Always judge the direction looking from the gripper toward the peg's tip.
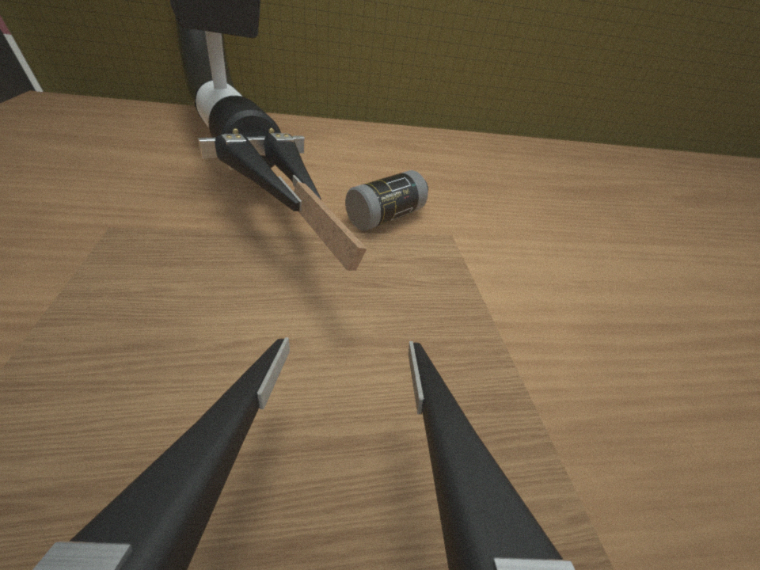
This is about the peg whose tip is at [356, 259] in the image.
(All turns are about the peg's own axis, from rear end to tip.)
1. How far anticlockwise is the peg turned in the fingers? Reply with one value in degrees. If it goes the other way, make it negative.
20
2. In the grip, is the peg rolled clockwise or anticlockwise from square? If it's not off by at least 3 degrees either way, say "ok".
anticlockwise
